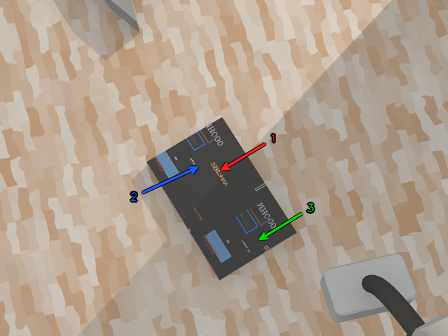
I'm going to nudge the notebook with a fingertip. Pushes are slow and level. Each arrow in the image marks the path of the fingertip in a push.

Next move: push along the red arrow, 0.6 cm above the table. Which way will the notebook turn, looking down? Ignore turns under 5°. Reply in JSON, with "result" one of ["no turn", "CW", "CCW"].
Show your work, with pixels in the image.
The push goes from (264, 143) to (222, 169).
In the image, it goes mostly left.
The center of mass is at (220, 197).
The push's line passes above the center of mass.
Pushing left, above the center of mass, turns it counterclockwise.
Answer: {"result": "CCW"}
